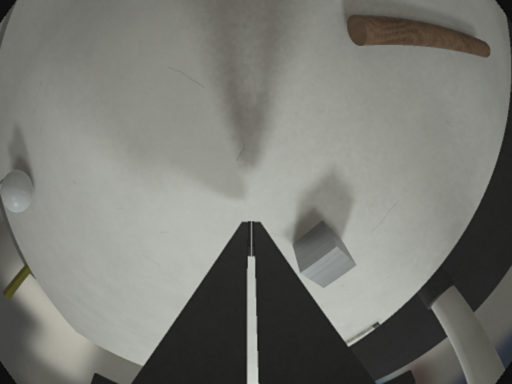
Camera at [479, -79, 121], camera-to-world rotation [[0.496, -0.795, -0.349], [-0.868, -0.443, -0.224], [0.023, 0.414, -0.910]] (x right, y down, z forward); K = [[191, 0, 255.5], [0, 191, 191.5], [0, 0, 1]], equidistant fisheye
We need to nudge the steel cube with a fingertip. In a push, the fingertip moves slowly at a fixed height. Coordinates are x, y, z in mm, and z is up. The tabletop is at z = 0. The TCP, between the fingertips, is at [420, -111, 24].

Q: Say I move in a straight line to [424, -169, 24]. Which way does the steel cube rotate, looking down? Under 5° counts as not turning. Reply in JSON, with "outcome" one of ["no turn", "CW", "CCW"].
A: {"outcome": "CW"}

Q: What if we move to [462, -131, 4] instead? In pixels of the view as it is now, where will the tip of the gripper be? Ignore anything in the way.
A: [306, 173]

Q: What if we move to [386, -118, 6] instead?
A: [237, 247]
